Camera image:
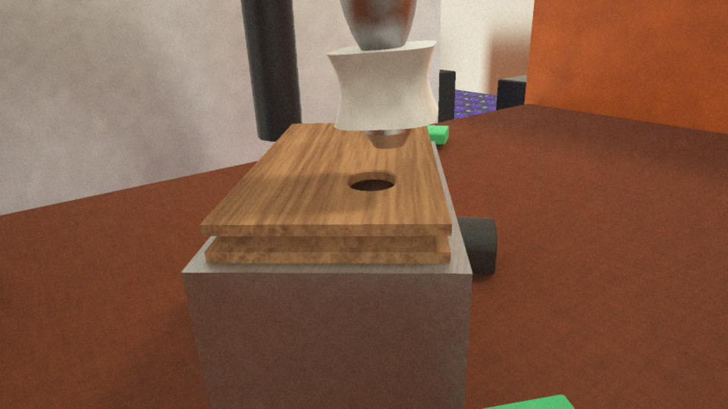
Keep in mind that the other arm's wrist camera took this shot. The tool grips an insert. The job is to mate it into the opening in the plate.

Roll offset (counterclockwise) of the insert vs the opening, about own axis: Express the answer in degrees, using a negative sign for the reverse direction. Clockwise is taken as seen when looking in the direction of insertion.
-7
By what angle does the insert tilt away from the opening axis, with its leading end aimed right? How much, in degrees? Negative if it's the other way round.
+3
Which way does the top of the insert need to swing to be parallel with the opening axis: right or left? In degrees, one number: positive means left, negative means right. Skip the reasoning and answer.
-3
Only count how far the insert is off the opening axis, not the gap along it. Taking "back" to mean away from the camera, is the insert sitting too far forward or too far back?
too far forward
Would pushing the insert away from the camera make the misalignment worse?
No
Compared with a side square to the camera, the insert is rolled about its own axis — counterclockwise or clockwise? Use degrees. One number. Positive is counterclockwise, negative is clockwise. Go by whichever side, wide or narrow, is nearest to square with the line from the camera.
-9
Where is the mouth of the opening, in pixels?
x=372, y=179
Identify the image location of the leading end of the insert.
x=390, y=143
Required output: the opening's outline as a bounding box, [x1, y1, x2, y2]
[348, 170, 394, 190]
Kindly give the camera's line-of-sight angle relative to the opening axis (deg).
71°
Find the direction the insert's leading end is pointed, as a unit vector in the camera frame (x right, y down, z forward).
[0.08, 0.92, 0.38]
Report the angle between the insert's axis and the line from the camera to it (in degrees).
75°
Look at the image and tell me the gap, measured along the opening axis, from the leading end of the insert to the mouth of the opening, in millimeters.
11.5 mm
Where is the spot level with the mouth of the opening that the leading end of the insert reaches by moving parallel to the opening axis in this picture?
x=390, y=186
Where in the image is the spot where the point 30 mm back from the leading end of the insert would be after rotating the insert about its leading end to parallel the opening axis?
x=388, y=13
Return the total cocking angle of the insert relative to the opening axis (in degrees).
3°
